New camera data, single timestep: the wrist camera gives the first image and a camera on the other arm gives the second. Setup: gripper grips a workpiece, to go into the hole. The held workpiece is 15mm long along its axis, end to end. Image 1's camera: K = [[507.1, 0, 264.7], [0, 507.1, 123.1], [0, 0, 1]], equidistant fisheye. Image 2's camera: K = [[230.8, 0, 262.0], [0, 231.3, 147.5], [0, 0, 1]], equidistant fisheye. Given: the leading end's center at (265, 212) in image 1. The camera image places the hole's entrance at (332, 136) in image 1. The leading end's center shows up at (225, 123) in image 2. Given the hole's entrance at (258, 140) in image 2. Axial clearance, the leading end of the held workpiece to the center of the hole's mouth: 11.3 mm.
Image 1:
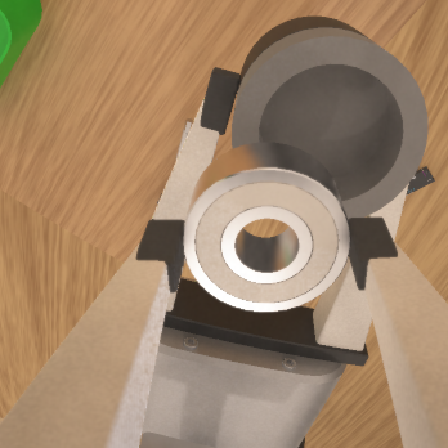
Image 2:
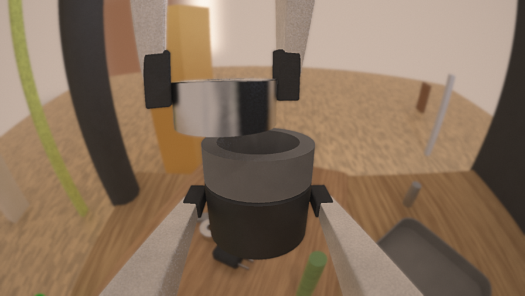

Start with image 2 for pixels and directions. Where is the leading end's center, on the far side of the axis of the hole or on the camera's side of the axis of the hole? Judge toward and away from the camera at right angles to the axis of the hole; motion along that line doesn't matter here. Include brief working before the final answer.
Image 2: leading end at (225, 123), hole at (258, 140)
Image 1: leading end at (265, 212), hole at (332, 136)
Let g be the gap along the axis, d the offset away from image 2's camera, and s the offset to the right in image 2
s ≈ -12.2 mm
In image 2 it looks 5.5 mm out along the axis: 0.96 g + 0.29 d + 0.02 s = 5.5
In image 1 it looks 10.4 mm out along the axis: 0.36 g - 0.75 d + 0.55 s = 10.4
Solving: g = 11.2 mm, d = -17.4 mm
Final answer: camera's side

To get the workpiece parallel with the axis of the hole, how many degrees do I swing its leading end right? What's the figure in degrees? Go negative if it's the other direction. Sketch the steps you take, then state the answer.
Leading end at (225, 123)
10 mm back along its center line: (224, 93)
If it were straight, that would be at (224, 93)
The difference has a component of 0.0 px right
At about 3.06 px/mm, that's 0.0 / 3.06 = 0.0 mm
Its tail end leans asin(0.0 / 10) = 0° that way
Final answer: 0

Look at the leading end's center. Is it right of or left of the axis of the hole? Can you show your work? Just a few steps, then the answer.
Leading end at (225, 123), hole at (258, 140)
Gap along the axis ≈ 11.3 mm
Pushed straight in, it lands at (226, 155)
Its miss has a component of 31.8 px left
Scale that way ≈ 2.6 px/mm
Offset = 31.8 / 2.6 = 12.2 mm
Final answer: left

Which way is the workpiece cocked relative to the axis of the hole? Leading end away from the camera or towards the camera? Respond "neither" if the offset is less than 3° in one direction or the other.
neither
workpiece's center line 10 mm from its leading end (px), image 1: (266, 235)
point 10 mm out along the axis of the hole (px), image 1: (338, 151)
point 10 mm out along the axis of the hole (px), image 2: (258, 116)
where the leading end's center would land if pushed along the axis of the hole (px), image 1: (265, 191)

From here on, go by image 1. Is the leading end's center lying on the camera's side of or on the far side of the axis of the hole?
far side

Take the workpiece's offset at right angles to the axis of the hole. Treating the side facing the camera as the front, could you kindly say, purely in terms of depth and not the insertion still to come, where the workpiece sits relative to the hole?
Behind it
